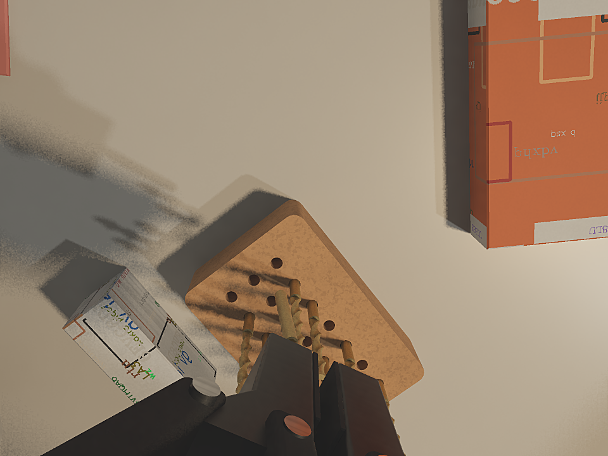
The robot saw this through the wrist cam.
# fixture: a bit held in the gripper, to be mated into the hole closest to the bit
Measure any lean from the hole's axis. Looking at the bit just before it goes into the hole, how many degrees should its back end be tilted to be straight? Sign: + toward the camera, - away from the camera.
+2.3°

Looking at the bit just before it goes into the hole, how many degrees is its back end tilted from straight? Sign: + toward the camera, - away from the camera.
-2.3°

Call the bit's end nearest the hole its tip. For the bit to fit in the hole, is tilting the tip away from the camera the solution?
Yes

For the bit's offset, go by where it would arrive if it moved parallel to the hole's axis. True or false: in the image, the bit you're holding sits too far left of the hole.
False

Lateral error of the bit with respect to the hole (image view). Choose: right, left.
Right

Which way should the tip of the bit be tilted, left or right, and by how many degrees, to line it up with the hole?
Right, 5.0 degrees
